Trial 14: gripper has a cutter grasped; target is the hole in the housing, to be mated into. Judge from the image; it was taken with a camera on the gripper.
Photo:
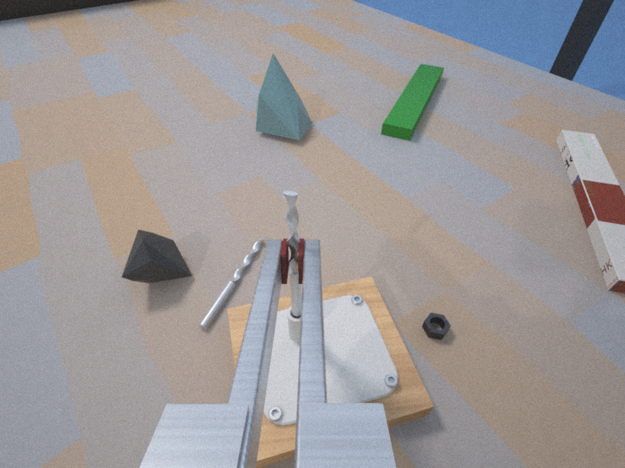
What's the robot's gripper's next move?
It's lined up and straight, so guide it straight in.
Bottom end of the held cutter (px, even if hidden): x=297, y=312
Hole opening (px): x=296, y=312
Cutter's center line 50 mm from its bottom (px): x=293, y=243
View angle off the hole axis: 31°
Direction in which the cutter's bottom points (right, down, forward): [0.00, 0.69, 0.72]
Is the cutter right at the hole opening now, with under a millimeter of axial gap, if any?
Yes
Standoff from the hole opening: 0.0002 m
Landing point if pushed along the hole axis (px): x=297, y=312
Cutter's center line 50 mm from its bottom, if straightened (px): x=293, y=243
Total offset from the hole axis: 0.0003 m
